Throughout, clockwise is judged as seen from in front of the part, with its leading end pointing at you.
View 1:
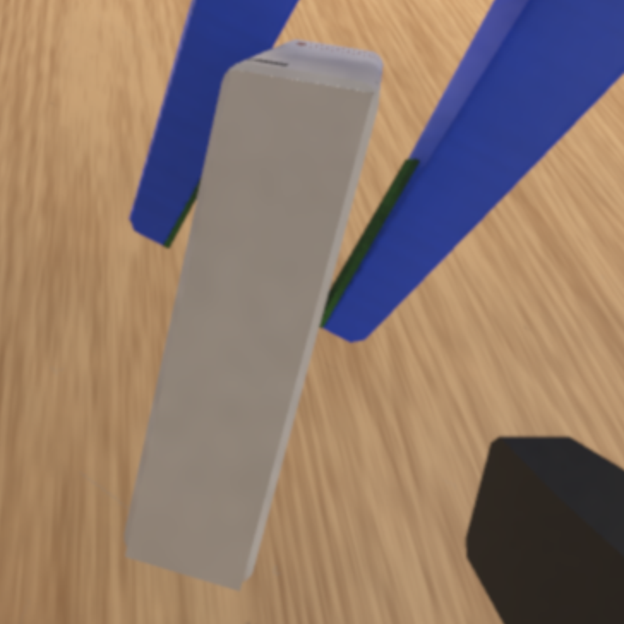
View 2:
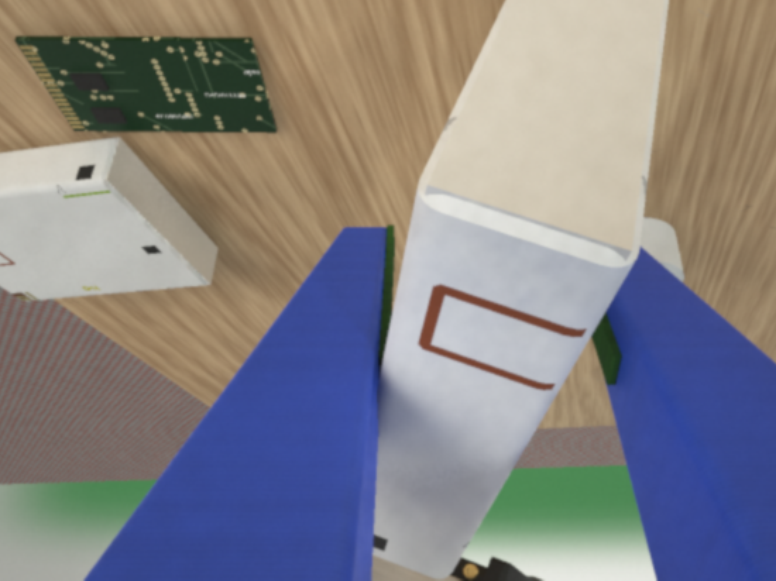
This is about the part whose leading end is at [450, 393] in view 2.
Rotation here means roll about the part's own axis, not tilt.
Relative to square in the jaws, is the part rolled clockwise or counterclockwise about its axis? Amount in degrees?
Counterclockwise, 18°
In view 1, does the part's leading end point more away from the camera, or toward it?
Toward
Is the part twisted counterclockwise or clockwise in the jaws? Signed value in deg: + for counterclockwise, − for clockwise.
18
